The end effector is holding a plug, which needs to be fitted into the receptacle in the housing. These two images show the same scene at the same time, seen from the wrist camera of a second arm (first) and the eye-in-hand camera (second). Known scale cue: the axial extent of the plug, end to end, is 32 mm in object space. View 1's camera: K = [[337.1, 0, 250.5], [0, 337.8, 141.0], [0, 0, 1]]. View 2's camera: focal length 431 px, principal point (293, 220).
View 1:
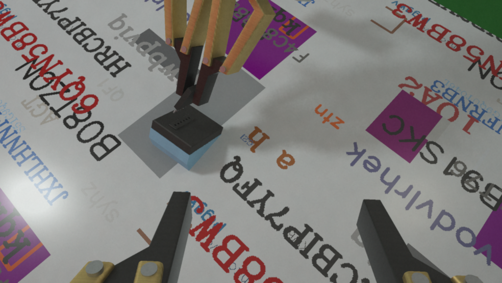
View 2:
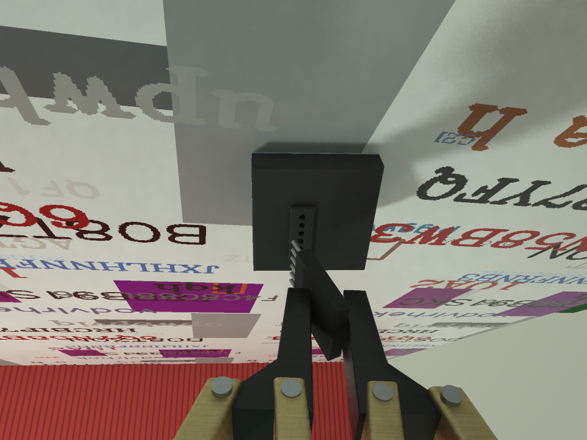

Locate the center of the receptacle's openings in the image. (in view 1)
(182, 121)
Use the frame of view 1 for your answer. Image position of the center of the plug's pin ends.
(181, 108)
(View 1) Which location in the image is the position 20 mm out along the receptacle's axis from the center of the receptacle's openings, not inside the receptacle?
(187, 102)
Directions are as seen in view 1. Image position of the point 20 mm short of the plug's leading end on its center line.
(191, 94)
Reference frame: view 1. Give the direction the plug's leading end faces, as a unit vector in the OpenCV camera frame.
[-0.57, 0.49, 0.66]
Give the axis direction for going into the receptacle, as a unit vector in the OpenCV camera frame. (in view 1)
[-0.31, 0.75, 0.59]
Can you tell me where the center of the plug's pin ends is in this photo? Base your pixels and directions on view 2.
(292, 261)
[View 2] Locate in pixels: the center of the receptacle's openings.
(301, 237)
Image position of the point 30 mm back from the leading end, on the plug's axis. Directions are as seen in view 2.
(335, 330)
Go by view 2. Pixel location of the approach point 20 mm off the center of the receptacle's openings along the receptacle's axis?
(305, 277)
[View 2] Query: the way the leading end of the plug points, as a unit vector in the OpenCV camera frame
[-0.41, -0.58, 0.70]
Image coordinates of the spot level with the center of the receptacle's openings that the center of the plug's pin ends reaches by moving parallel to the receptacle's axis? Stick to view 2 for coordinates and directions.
(290, 239)
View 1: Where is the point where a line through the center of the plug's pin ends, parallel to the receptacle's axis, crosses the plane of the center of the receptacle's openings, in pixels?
(178, 119)
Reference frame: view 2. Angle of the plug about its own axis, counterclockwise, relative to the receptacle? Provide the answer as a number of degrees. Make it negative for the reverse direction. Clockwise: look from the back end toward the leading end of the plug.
0
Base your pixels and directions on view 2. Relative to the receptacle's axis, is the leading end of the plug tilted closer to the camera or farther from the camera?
closer
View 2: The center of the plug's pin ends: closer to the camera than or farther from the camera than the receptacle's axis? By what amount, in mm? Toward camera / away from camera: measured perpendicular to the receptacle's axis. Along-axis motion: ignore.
farther, 1 mm
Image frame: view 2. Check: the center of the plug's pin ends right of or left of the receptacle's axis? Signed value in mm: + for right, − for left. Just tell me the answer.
-4
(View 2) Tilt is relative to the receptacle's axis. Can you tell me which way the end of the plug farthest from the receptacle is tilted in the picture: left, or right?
Right
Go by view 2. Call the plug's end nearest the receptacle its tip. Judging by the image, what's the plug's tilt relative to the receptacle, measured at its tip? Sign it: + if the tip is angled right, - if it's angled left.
-21°
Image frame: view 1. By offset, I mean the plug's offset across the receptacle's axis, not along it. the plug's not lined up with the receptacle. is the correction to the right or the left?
to the right
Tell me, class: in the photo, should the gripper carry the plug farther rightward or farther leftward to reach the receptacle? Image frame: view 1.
It should carry it farther rightward.
